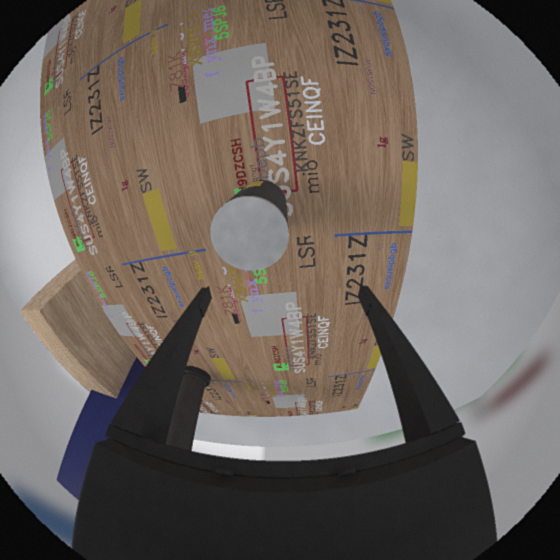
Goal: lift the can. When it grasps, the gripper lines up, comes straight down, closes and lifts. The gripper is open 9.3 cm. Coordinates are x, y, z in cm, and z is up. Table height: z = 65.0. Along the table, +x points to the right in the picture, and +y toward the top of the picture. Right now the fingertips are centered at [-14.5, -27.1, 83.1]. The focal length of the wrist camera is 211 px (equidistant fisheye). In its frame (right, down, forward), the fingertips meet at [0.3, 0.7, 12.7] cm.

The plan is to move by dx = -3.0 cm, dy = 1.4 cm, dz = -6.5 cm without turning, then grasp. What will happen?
It's held firmly, and lifts cleanly.

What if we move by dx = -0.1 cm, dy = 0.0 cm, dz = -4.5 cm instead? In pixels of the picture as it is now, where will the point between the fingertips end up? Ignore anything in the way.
[283, 257]

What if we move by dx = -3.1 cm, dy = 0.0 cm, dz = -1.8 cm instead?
[238, 275]
